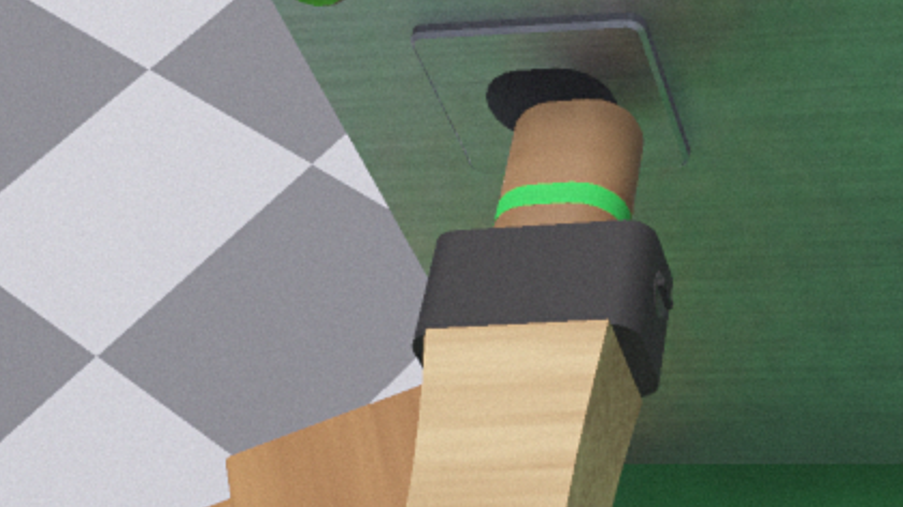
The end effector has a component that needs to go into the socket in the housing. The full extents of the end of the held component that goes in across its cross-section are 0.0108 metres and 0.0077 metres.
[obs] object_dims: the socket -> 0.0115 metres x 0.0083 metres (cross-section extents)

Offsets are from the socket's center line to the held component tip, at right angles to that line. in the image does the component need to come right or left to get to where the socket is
left
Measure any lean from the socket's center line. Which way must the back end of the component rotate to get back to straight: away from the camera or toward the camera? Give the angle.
Away from the camera, 2°
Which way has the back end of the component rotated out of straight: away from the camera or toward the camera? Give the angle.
Toward the camera, 2°
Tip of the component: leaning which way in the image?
Left
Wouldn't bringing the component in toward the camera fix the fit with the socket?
No
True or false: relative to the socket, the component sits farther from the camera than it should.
False
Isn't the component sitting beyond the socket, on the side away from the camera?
No
